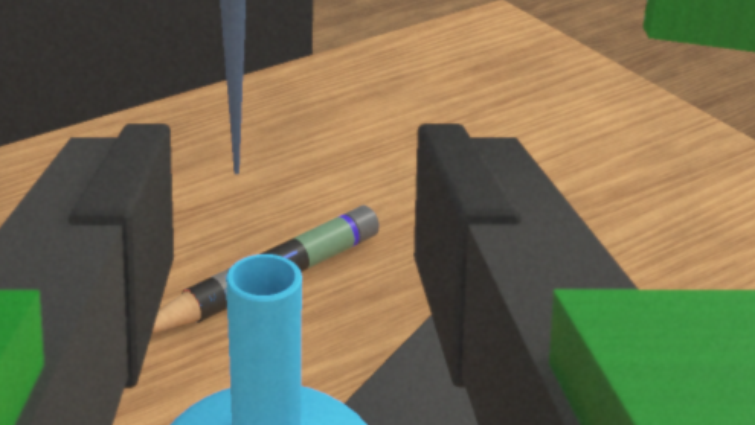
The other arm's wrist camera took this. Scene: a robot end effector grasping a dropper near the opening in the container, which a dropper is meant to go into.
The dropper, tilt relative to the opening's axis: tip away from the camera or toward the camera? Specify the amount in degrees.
2° toward
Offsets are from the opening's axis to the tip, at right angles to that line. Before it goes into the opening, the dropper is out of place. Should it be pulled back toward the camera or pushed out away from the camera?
Pulled back
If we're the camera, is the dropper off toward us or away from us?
away from us
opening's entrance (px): [263, 275]
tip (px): [236, 173]
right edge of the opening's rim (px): [295, 274]
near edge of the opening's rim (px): [264, 295]
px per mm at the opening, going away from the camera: 3.1
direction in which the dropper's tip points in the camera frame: [-0.01, 0.85, 0.53]
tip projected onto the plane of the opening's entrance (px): [239, 274]
